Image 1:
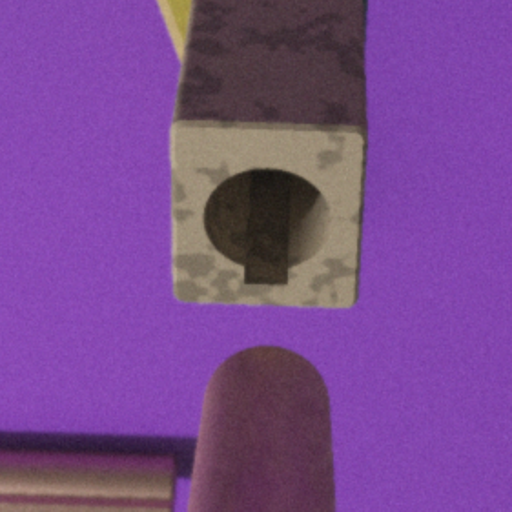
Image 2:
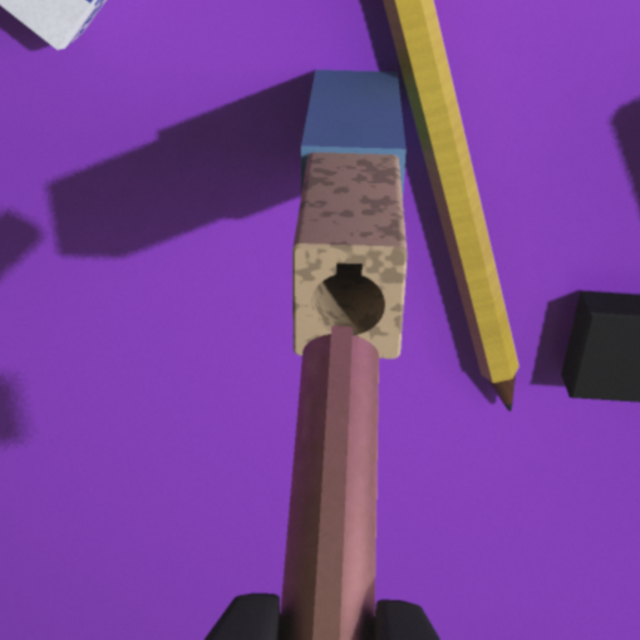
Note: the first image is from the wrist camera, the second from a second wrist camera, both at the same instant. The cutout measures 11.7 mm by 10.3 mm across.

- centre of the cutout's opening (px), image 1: [267, 220]
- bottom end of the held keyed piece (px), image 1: [266, 404]
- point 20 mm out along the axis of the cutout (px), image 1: [256, 401]
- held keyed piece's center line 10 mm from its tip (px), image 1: [264, 466]
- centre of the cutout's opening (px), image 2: [348, 304]
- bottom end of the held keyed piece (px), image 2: [340, 353]
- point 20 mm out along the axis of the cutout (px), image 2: [344, 396]
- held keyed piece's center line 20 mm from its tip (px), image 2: [332, 517]
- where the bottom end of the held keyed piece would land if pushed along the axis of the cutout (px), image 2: [344, 282]
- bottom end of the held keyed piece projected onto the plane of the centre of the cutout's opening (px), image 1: [274, 256]

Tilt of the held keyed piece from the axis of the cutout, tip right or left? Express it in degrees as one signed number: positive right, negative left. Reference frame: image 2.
0

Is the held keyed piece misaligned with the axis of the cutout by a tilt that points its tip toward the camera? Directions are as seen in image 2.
yes

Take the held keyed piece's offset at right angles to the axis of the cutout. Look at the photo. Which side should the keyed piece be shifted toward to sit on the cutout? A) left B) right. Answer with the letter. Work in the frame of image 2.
B

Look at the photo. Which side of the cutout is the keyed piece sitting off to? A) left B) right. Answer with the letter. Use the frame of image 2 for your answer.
A

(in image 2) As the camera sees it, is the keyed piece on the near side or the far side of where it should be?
the near side

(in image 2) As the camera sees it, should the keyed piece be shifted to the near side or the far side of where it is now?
the far side

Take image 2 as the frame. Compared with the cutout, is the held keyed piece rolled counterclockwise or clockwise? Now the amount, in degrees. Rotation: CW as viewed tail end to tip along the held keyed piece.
1° clockwise
